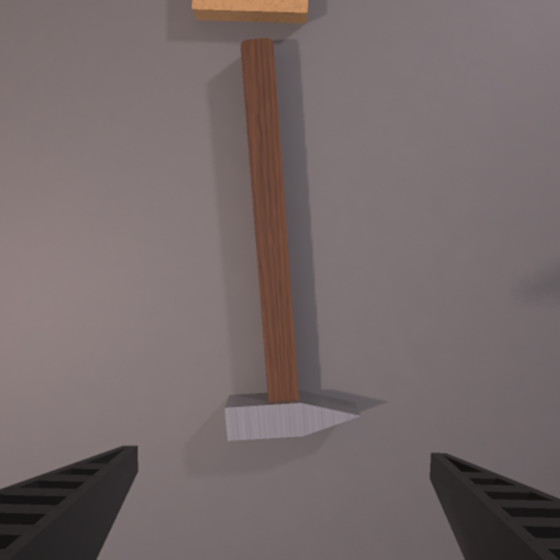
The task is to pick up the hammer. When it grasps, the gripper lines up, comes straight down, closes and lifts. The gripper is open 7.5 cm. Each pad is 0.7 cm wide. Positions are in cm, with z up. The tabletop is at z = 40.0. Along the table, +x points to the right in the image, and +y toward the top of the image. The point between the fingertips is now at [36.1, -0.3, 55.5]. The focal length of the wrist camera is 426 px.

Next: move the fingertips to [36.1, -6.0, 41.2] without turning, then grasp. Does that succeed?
No

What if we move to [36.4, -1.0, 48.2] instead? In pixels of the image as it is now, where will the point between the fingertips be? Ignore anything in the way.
[291, 389]

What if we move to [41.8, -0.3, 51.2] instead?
[445, 399]
